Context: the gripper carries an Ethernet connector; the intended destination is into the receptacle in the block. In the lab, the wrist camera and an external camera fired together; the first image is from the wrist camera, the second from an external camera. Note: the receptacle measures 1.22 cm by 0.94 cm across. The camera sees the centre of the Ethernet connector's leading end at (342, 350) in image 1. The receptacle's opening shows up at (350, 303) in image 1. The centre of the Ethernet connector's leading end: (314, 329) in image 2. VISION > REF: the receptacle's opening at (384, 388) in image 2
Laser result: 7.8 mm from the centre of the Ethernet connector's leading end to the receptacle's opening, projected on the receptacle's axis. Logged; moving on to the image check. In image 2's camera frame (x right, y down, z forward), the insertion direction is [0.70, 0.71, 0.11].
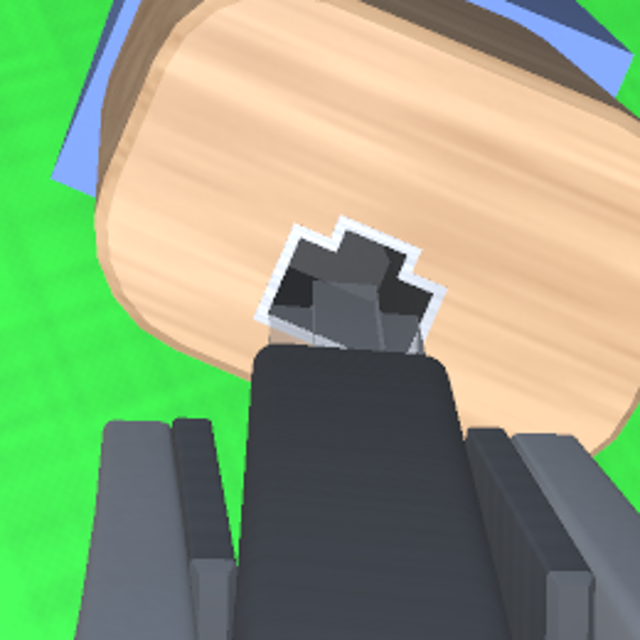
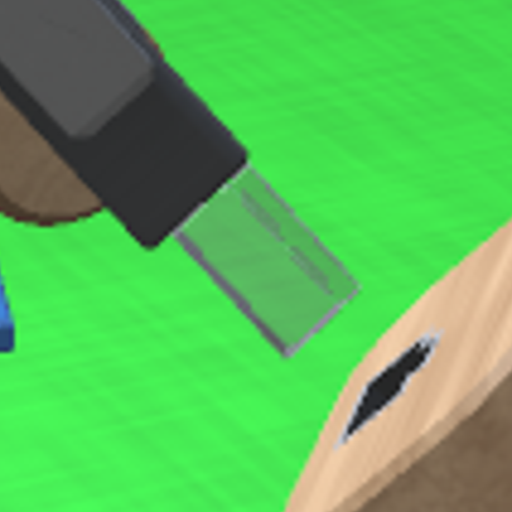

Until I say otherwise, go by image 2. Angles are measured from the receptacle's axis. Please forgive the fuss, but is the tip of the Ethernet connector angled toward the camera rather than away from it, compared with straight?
Yes
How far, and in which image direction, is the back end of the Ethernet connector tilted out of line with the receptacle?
2° to the right
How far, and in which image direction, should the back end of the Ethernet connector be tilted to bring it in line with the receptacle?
2° to the left
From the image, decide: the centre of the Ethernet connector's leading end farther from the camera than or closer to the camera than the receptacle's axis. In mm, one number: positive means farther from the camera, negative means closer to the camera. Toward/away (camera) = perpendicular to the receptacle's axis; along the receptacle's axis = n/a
+1.7
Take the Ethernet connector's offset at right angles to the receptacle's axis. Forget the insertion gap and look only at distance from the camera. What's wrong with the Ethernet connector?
Too far from the camera.
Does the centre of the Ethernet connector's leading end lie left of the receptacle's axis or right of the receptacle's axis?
left
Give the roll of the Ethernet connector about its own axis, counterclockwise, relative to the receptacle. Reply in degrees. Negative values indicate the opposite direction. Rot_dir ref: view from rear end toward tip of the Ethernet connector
+21
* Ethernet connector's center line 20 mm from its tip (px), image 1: (350, 461)
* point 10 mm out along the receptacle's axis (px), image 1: (367, 352)
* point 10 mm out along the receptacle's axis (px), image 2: (305, 309)
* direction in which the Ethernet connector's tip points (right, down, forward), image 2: [0.67, 0.74, 0.01]
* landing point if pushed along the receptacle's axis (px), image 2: (376, 391)
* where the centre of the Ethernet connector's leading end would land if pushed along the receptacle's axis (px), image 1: (330, 311)
